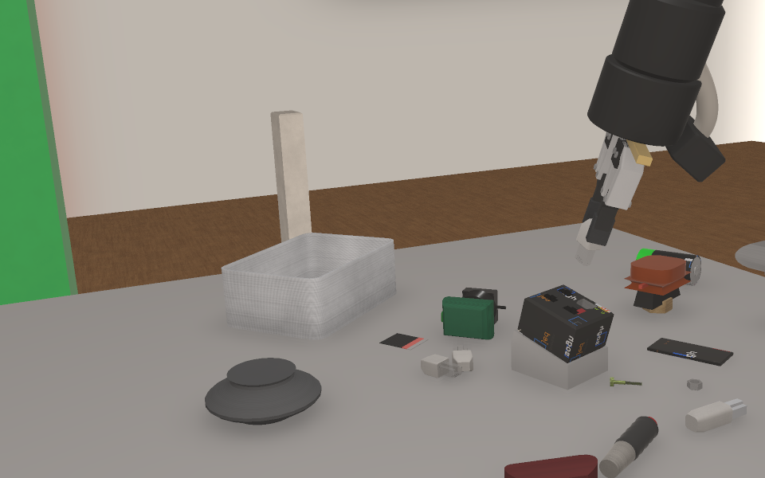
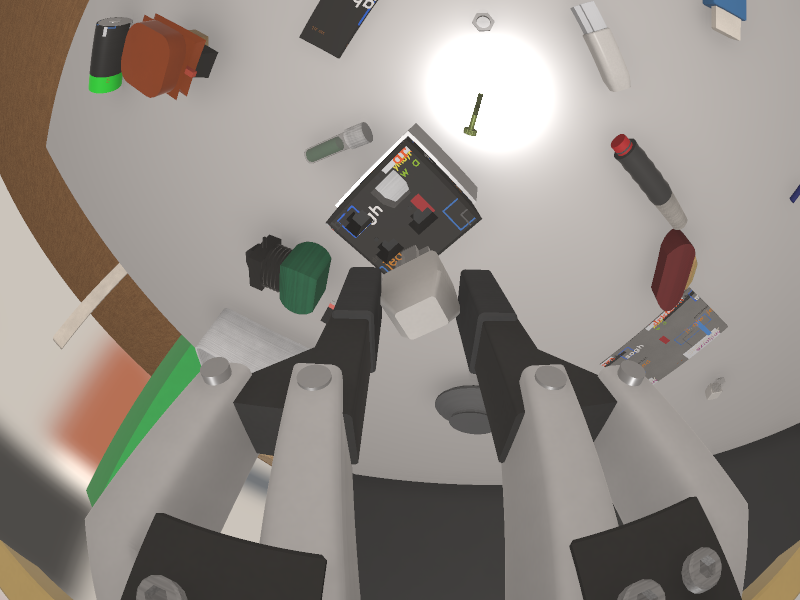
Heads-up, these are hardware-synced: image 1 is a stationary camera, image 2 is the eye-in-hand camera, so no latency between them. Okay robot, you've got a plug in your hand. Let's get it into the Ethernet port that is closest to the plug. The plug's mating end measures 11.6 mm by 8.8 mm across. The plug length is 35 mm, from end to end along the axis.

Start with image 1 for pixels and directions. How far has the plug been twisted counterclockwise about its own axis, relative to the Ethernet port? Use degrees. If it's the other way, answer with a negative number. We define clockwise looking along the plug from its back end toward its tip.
-16
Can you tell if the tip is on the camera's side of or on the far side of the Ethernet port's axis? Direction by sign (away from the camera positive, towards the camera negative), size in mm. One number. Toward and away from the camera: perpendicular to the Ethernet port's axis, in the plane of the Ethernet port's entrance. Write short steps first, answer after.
Image 1: tip at (582, 261), Ethernet port at (570, 310)
Image 2: tip at (416, 262), Ethernet port at (423, 221)
Let g be the gap along the axis, d the offset away from image 1's camera, and s the offset to the right in image 1
s ≈ -0.8 mm
In image 1 it looks 38.3 mm out along the axis: 0.88 g + 0.47 d = 38.3
In image 2 it looks -2.9 mm across the axis (right is positive): -0.95 d + 0.3 s = -2.9
Solving: g = 42.0 mm, d = 2.8 mm
Answer: 2.8
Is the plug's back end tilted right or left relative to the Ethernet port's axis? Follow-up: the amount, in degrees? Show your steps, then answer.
Tip at (582, 261)
10 mm back along its center line: (586, 250)
If it were straight, that would be at (585, 250)
The difference has a component of 1.2 px right
At about 1.34 px/mm, that's 1.2 / 1.34 = 0.9 mm
Its back end leans asin(0.9 / 10) = 5° that way, so its tip points left
Answer: right, 5 degrees
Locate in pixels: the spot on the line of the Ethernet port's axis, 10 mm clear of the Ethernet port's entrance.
(573, 299)
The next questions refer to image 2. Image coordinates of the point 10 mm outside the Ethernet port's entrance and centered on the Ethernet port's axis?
(423, 228)
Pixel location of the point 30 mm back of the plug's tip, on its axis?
(420, 307)
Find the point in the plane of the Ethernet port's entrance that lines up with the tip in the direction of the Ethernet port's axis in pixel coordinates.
(416, 221)
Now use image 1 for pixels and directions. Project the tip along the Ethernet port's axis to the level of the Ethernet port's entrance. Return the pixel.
(570, 308)
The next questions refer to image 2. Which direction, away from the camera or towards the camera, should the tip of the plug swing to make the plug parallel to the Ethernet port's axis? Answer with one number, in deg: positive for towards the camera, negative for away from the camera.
5
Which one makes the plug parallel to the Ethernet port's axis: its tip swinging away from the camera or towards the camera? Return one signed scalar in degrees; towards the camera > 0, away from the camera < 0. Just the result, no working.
5
